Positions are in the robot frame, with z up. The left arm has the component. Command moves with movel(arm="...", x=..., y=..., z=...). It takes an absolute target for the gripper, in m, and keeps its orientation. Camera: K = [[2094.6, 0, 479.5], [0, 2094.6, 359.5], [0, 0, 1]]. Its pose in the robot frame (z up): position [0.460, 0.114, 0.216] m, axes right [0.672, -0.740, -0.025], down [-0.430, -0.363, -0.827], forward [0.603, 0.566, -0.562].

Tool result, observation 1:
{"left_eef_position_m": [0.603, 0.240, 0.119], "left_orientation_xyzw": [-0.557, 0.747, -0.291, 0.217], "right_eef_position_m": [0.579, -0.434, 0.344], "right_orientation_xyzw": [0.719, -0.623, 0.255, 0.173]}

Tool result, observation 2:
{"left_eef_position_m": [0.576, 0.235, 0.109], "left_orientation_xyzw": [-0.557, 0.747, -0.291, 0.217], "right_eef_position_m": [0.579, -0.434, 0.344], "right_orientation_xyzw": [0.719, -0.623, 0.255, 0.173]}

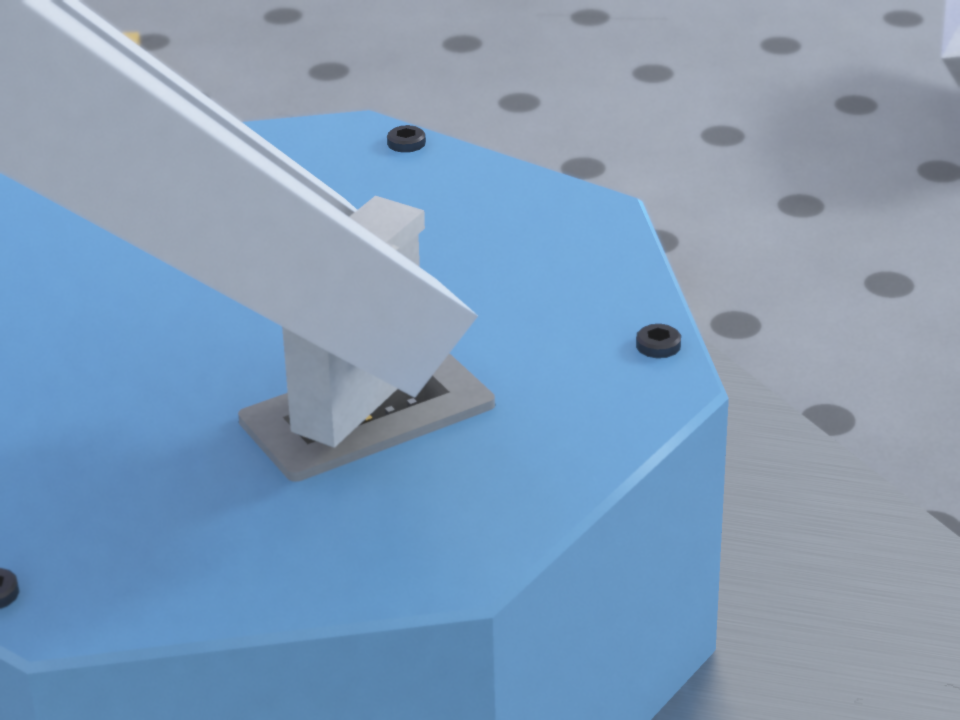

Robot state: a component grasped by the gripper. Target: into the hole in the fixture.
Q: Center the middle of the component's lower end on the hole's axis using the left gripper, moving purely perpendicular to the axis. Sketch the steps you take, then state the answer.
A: Now at [0.576, 0.235, 0.109]
Move by [0.002, 0.001, 0.000]
x: 0.576 + 0.002 = 0.578
y: 0.235 + 0.001 = 0.236
z: 0.109 + 0.000 = 0.109
Answer: movel(arm="left", x=0.578, y=0.236, z=0.109)
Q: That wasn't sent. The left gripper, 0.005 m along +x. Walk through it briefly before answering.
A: Now at [0.576, 0.235, 0.109]
Move by [0.005, 0.000, 0.000]
x: 0.576 + 0.005 = 0.581
y: 0.235 + 0.000 = 0.235
z: 0.109 + 0.000 = 0.109
Answer: movel(arm="left", x=0.581, y=0.235, z=0.109)
